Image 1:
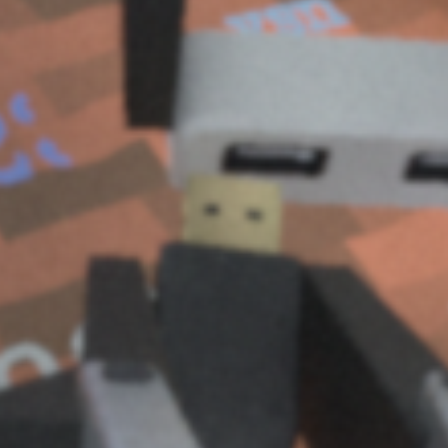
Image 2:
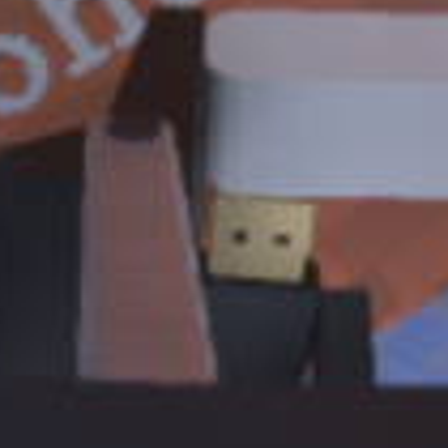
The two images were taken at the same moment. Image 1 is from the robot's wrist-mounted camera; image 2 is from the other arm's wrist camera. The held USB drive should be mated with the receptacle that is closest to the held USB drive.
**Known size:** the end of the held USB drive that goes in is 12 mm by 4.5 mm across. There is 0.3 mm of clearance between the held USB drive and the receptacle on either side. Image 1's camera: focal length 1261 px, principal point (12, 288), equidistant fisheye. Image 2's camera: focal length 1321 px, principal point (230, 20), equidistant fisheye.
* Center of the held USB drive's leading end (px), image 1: (232, 187)
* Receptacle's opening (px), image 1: (275, 160)
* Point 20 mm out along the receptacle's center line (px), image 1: (287, 293)
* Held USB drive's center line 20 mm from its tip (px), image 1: (225, 319)
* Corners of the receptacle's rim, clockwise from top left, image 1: (229, 146), (326, 150), (319, 174), (224, 170)
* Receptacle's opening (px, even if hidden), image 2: (315, 168)
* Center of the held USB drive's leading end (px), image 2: (266, 189)
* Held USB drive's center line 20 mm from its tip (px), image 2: (245, 318)
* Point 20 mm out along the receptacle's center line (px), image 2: (306, 299)
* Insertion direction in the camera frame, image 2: [0.02, -0.90, -0.44]
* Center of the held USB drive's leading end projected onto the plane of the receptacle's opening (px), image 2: (267, 163)
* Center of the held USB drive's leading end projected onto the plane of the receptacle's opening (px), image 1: (230, 163)
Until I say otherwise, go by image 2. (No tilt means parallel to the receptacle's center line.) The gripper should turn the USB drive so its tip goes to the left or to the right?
So the tip goes to the left.
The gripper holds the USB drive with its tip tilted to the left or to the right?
The tip is tilted to the right.
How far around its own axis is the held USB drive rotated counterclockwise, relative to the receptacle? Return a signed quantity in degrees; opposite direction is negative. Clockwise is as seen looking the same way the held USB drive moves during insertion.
-1
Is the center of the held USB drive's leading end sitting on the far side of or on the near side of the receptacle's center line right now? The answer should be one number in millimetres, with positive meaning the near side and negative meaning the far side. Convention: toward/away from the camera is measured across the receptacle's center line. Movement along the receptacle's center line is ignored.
-0.6
